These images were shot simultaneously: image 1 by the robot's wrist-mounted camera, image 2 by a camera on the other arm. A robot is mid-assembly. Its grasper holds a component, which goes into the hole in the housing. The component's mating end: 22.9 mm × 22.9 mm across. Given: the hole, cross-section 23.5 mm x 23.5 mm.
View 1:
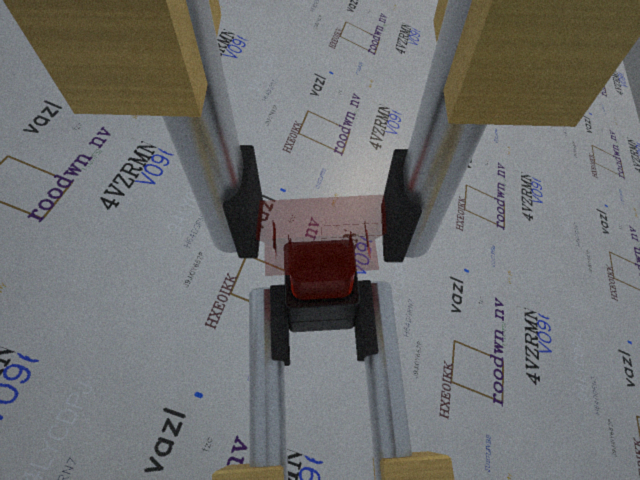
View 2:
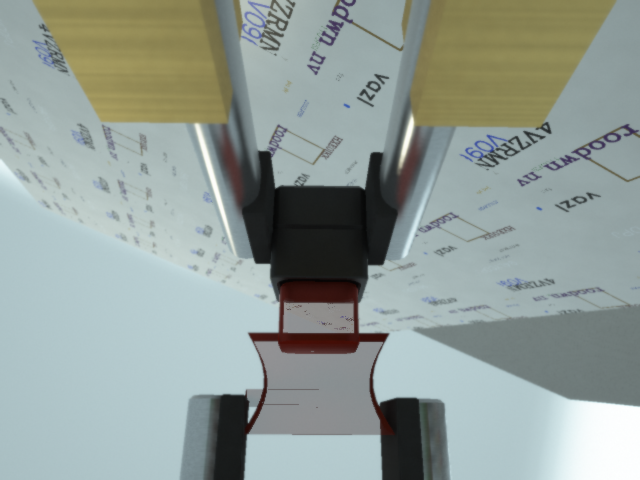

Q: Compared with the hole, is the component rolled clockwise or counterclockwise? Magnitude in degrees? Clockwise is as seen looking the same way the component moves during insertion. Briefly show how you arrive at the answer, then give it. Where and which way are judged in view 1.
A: Across its leading end, its midline runs from [292, 273] to [348, 270]
Matched to the hole, that would run from [292, 273] to [348, 270]
So it's rolled about 0°
Answer: 0°

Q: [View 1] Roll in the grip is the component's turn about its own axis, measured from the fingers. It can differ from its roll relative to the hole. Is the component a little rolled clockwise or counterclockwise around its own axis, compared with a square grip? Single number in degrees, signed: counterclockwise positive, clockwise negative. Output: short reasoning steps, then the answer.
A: Across its leading end, its midline runs from [292, 273] to [348, 270]
Square in the fingers, that would run from [292, 271] to [349, 272]
So it's rolled about 5° counterclockwise
Answer: 5
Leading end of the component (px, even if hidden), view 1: [320, 271]
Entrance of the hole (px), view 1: [320, 272]
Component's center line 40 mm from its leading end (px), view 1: [321, 216]
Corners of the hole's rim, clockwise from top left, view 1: [289, 246], [348, 243], [354, 299], [291, 302]
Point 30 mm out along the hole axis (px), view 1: [321, 233]
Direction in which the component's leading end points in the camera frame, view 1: [0.00, 0.48, 0.87]
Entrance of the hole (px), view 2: [318, 291]
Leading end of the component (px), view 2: [318, 292]
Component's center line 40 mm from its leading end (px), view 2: [318, 433]
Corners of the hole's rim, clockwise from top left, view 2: [277, 279], [360, 280], [354, 302], [283, 301]
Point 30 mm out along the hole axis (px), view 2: [317, 393]
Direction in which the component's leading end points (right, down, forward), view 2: [0.00, -0.92, 0.39]
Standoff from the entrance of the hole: 0.2 mm
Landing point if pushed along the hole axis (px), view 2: [318, 291]
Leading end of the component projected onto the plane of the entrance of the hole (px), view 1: [320, 272]

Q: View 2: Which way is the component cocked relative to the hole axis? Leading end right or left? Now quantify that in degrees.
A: 0°
